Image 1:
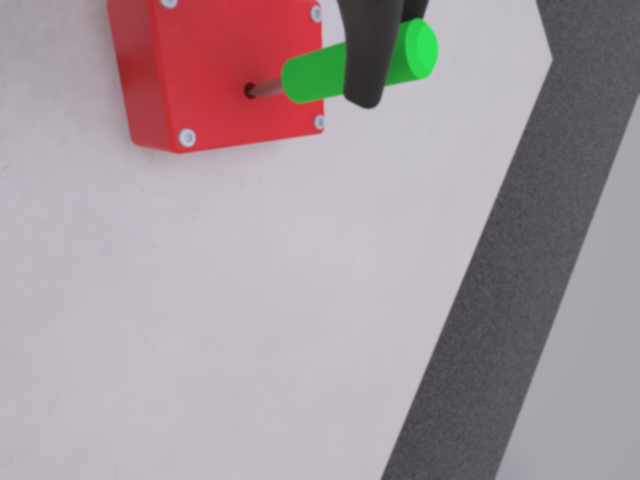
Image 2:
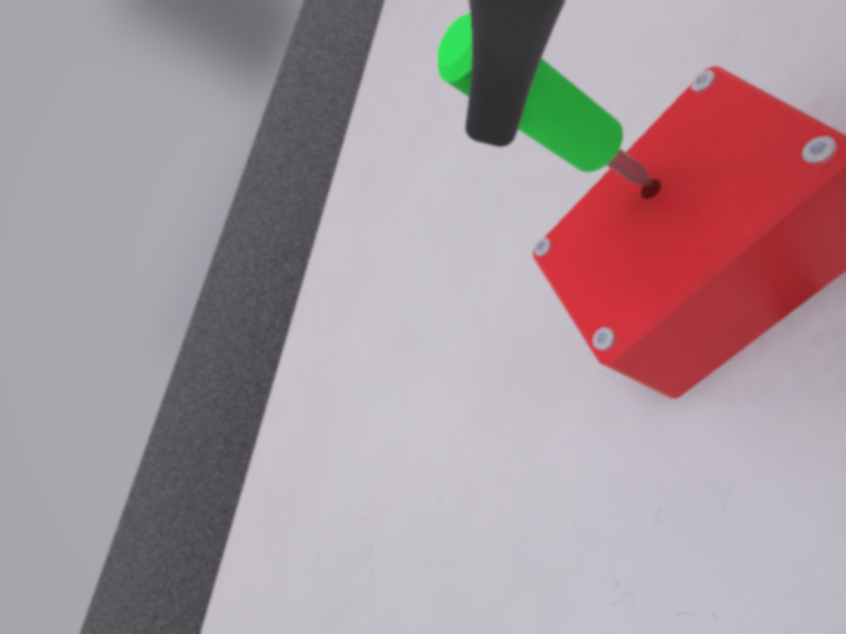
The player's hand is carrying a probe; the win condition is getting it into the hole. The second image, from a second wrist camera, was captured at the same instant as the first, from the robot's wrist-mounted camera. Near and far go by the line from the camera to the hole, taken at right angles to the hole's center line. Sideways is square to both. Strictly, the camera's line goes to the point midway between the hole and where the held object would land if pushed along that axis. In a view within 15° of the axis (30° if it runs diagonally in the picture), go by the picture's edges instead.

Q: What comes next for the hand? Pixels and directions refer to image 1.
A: Tilt the probe's rear end 8° toward the bottom of the picture and 2° to the near side, pivoting on its tip. Move the probe 0.0009 m toward the top of the picture and 0.0008 m to the far side. Then slide it straight in.
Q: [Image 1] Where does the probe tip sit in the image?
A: (249, 93)
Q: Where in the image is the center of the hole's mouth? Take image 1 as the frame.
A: (250, 90)
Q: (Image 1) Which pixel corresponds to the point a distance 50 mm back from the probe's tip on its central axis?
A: (352, 66)
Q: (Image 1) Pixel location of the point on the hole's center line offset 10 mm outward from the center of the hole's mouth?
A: (266, 90)
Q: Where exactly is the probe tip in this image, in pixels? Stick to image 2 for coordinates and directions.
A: (651, 184)
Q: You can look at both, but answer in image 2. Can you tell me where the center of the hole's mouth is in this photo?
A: (650, 189)
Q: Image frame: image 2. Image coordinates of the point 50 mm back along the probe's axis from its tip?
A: (536, 100)
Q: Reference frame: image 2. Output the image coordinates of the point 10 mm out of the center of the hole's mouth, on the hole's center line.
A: (630, 171)
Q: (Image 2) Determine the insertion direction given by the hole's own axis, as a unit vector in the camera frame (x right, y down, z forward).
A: [0.76, 0.35, 0.55]
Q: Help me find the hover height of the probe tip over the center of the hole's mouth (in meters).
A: 0.0002 m
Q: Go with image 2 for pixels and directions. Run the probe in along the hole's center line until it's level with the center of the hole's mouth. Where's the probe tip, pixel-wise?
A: (651, 185)
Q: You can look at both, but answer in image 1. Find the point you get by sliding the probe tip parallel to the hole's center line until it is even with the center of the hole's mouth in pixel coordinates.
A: (248, 93)
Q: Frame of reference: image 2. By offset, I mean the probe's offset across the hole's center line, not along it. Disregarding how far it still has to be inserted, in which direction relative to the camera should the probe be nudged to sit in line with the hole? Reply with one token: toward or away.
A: toward
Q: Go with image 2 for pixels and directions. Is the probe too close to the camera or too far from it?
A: Too far
